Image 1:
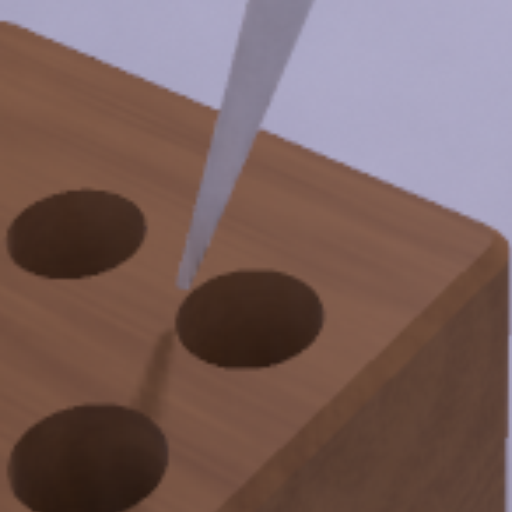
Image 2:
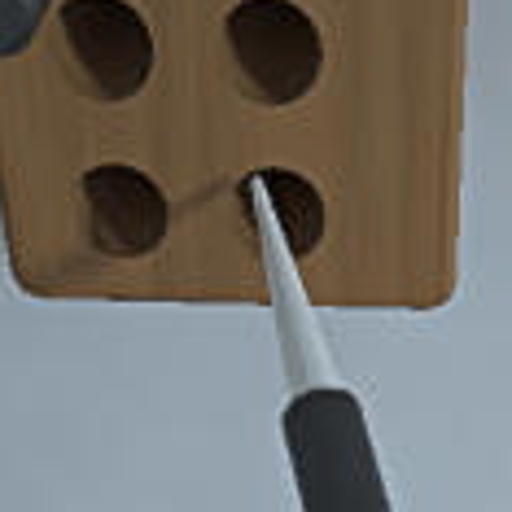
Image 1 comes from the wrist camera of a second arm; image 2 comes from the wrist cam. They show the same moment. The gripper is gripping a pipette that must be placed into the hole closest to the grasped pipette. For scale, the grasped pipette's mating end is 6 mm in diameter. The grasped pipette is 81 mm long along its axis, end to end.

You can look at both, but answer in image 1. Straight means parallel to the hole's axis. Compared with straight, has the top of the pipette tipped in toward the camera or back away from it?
It has tipped 2 degrees back away from the camera.
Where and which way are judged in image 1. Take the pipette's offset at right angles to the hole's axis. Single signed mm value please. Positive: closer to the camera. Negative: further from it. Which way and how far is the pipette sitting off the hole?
-2
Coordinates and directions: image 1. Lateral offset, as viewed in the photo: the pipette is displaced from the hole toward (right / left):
Left
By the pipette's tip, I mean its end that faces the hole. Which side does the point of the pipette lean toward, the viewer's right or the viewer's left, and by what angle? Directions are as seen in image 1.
The viewer's left, 20°
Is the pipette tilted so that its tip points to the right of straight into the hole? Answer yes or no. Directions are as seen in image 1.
no
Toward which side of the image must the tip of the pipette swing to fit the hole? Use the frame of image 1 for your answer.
Right
